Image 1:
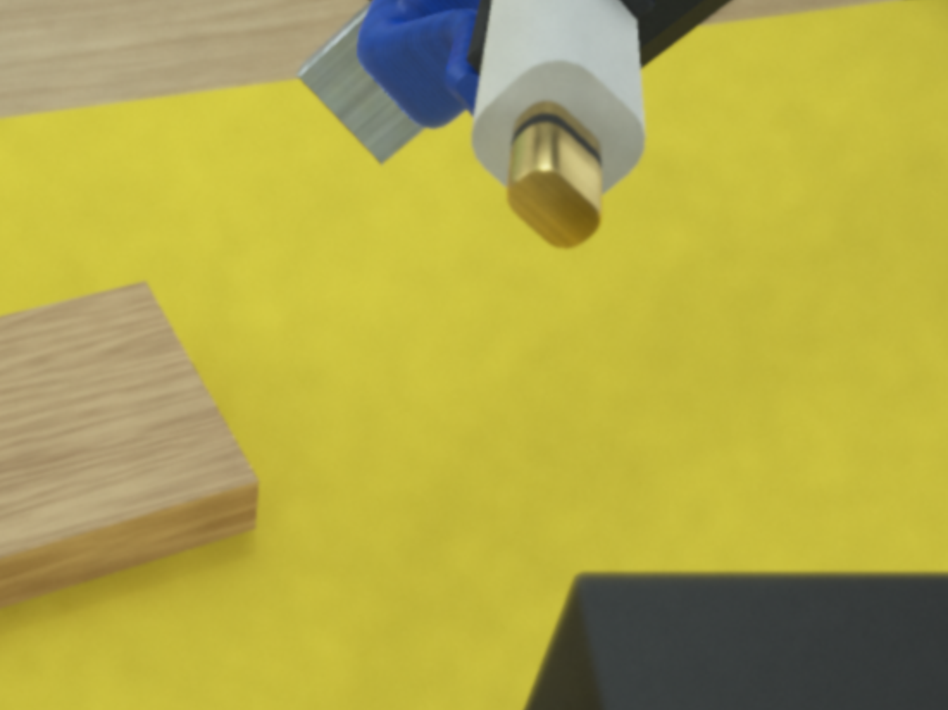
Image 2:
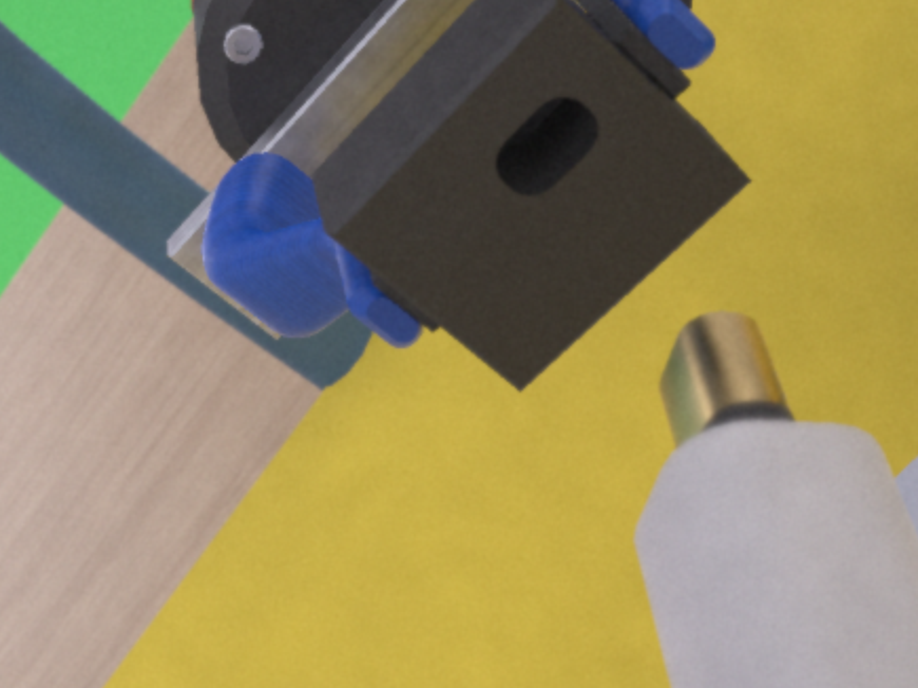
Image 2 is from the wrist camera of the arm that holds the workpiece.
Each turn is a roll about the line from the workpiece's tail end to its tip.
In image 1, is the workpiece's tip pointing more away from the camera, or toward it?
toward

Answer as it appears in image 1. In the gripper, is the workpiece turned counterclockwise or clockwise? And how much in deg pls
counterclockwise, 5 degrees

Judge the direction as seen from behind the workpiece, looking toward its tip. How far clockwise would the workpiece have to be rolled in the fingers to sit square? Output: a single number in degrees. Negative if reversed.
-5
